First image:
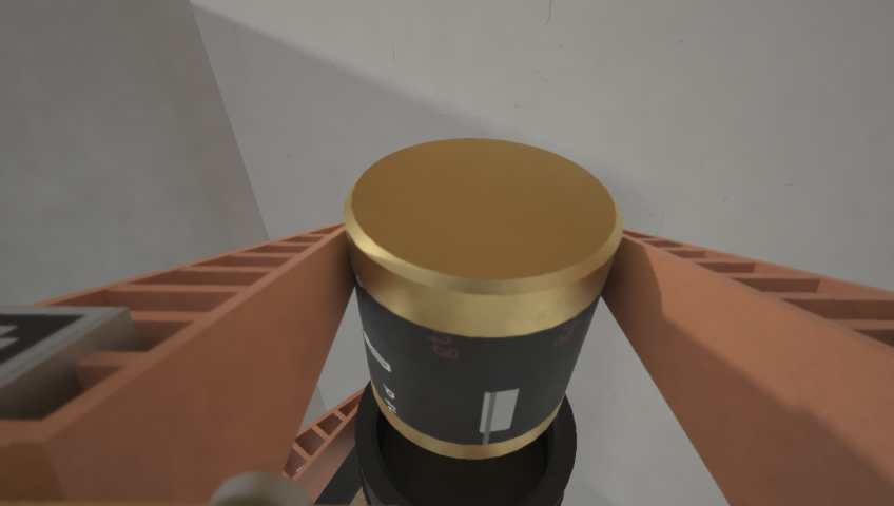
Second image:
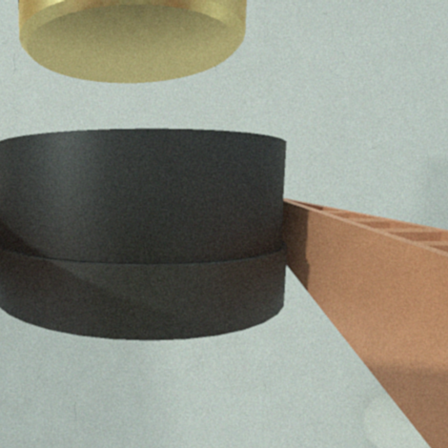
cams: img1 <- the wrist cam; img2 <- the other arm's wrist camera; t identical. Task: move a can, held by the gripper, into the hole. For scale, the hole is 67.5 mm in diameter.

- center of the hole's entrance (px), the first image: [465, 415]
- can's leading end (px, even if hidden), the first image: [467, 365]
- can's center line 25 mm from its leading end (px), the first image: [471, 315]
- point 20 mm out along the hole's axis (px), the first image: [467, 385]
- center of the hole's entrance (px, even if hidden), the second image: [136, 149]
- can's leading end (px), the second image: [130, 54]
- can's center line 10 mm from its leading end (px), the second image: [130, 19]
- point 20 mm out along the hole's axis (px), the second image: [136, 81]
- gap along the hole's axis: 28.1 mm
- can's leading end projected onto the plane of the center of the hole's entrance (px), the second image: [129, 150]
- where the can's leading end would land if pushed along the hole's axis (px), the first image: [463, 408]
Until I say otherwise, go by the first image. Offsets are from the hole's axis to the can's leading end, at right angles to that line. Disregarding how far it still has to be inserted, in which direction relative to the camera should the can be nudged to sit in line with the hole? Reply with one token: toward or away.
toward
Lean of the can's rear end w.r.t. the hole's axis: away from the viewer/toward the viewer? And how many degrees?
0°
